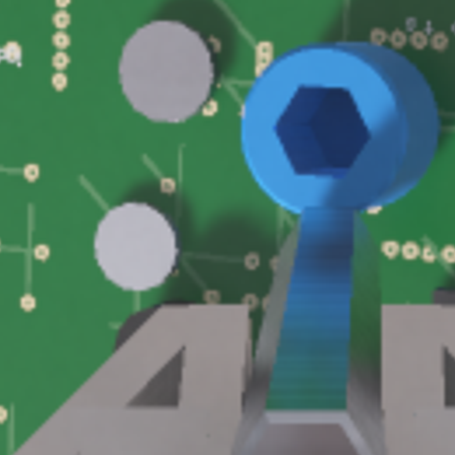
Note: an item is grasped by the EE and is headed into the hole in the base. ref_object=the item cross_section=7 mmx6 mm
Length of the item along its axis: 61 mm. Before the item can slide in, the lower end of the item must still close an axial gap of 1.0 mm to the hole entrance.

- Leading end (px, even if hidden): [330, 248]
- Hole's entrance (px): [321, 131]
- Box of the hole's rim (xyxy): [275, 85, 368, 178]
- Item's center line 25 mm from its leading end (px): [322, 317]
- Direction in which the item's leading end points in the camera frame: [0.00, -0.26, 0.97]
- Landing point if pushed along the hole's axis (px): [334, 247]
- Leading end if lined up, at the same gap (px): [317, 132]
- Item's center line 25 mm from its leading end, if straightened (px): [207, 289]
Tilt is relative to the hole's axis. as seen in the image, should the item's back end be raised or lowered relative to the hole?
it should be raised.
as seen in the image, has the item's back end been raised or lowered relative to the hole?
it's been lowered.
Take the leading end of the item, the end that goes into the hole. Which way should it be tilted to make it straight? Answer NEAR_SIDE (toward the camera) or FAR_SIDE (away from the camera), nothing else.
NEAR_SIDE
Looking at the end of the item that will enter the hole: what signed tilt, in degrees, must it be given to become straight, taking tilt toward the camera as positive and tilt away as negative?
15°
